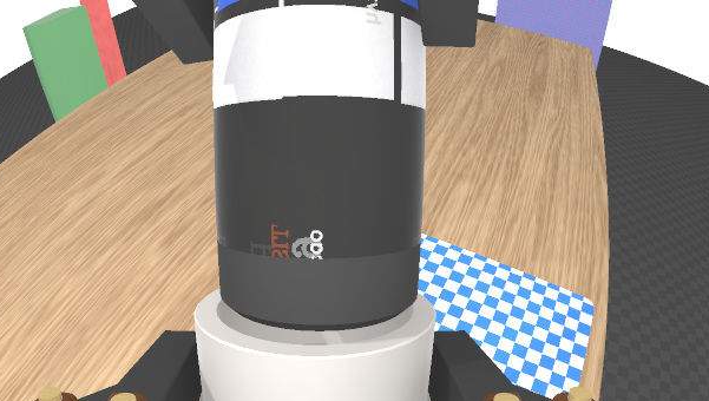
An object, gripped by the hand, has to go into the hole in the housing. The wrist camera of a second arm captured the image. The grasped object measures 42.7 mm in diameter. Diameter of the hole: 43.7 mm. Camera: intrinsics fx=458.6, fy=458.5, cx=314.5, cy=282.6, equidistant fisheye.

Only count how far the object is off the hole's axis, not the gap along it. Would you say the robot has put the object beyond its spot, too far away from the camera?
No

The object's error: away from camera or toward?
Toward the camera.

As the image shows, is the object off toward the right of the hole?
Yes

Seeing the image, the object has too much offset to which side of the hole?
The right

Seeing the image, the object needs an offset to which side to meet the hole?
The left
